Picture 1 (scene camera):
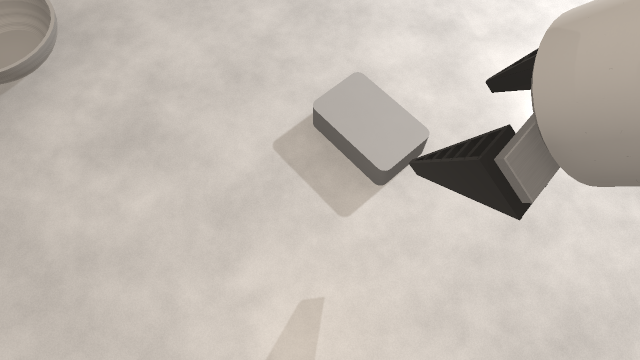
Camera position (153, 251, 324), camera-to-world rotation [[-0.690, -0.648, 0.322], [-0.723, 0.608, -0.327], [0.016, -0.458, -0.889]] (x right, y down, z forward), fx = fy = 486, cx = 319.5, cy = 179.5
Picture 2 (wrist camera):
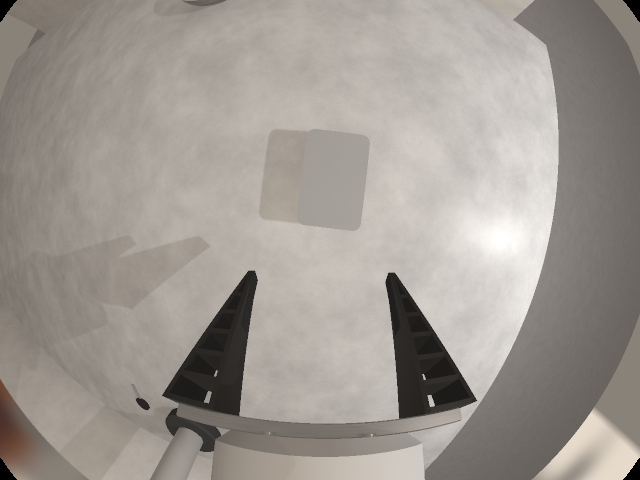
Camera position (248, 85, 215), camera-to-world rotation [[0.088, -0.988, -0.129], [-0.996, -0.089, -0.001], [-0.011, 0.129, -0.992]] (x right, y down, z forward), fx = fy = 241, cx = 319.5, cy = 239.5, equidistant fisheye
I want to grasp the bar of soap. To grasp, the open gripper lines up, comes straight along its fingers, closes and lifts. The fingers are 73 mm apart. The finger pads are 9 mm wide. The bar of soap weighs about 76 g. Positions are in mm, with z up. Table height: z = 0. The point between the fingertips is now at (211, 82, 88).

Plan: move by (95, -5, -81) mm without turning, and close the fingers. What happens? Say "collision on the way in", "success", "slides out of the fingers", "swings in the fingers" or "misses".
success

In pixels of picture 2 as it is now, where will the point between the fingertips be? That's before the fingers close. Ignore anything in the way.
(337, 144)

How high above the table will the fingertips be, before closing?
6 mm
